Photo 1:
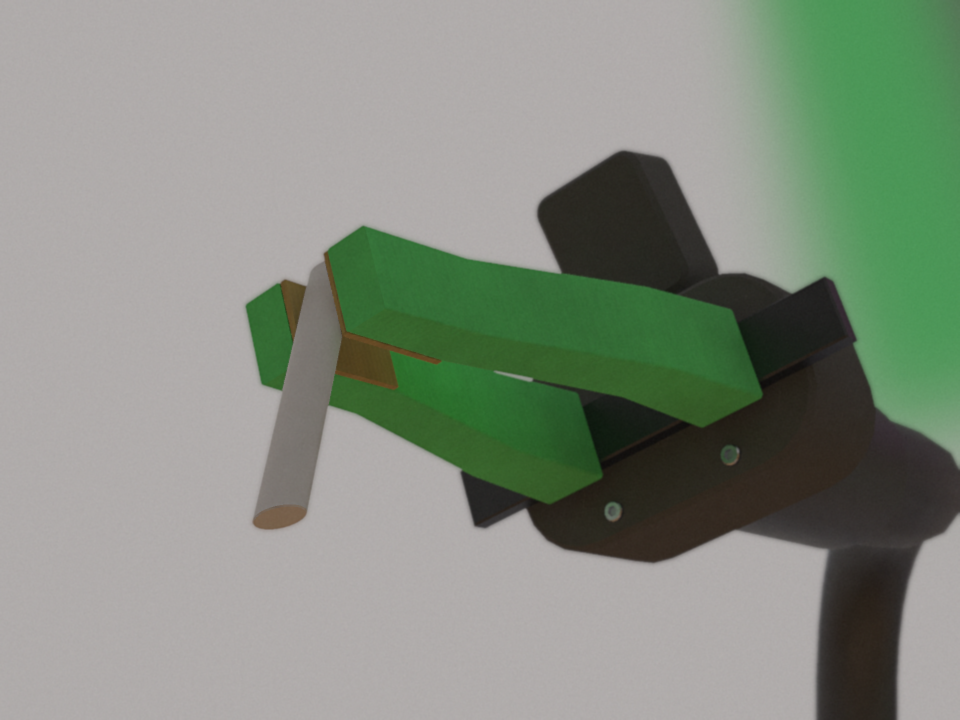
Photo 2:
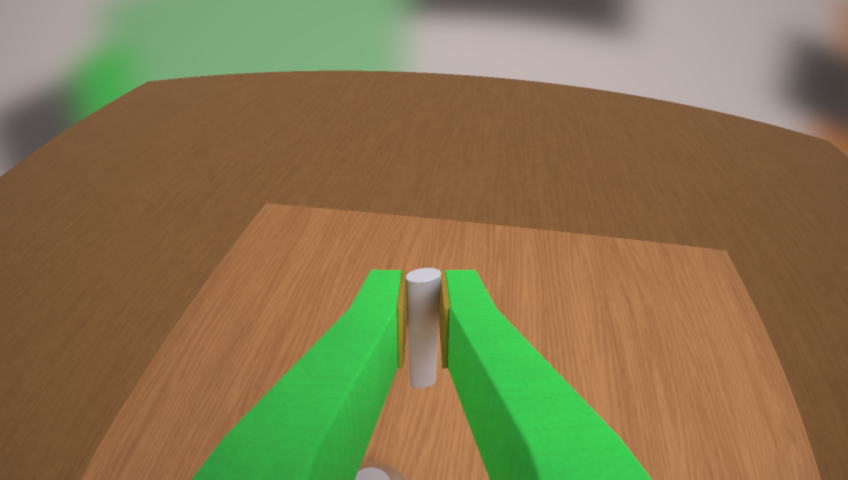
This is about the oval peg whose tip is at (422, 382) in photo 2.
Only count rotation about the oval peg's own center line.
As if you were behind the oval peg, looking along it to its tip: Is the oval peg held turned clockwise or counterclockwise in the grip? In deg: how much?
counterclockwise, 12°
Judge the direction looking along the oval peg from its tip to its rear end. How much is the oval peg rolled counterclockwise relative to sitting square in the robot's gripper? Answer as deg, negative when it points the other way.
-12
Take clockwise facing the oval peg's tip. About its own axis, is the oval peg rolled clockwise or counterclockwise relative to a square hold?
clockwise
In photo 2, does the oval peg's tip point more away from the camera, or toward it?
away
